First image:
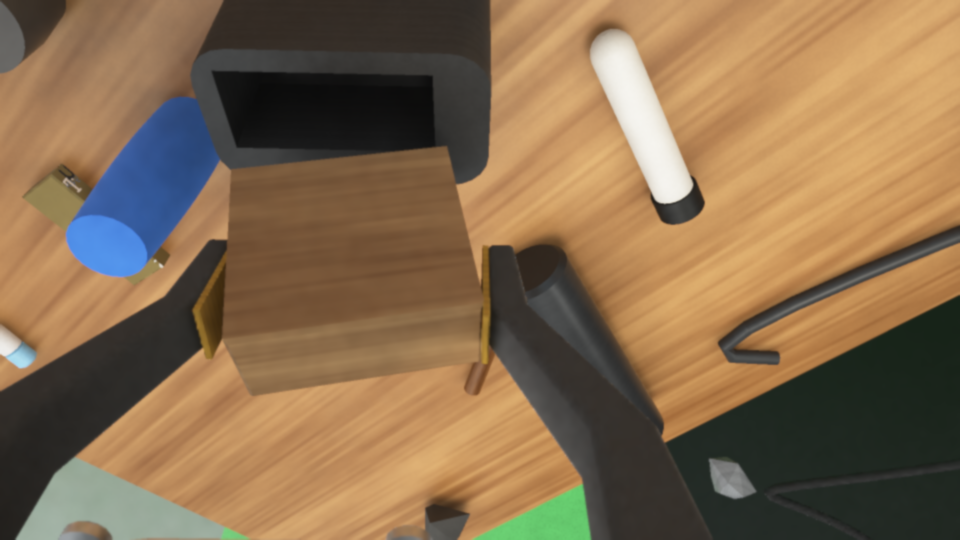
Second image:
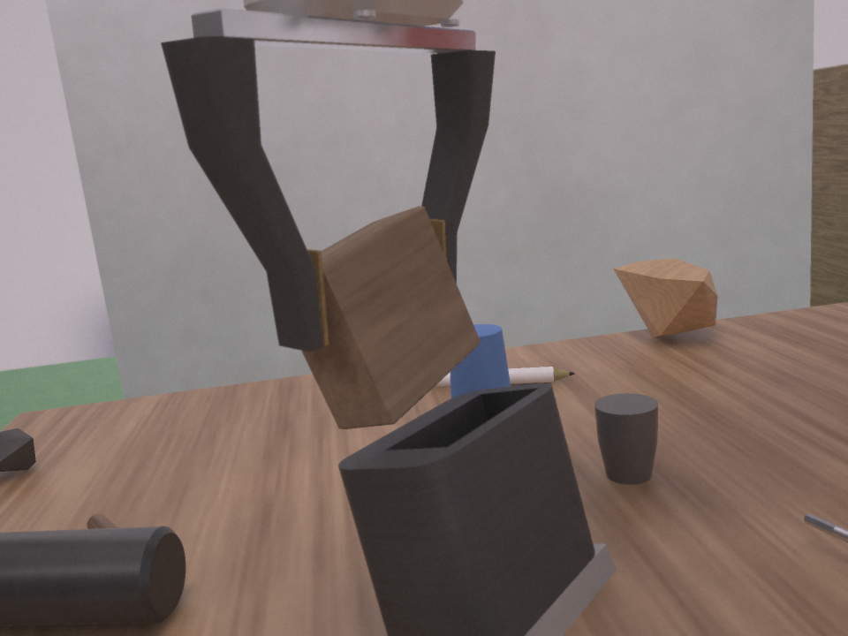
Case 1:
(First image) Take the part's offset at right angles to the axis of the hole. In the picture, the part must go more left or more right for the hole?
More left

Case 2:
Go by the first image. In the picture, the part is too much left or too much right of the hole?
Too much right

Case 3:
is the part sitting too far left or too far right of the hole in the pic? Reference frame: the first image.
too far right

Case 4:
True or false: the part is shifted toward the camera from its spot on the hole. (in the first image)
False

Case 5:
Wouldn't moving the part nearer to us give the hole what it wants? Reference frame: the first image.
Yes

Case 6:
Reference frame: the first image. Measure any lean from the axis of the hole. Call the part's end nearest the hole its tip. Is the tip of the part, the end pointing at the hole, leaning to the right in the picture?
No

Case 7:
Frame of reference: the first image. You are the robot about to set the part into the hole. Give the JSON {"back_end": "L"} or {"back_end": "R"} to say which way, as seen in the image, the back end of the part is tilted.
{"back_end": "R"}

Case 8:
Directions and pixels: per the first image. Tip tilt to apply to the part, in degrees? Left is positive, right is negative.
-11°
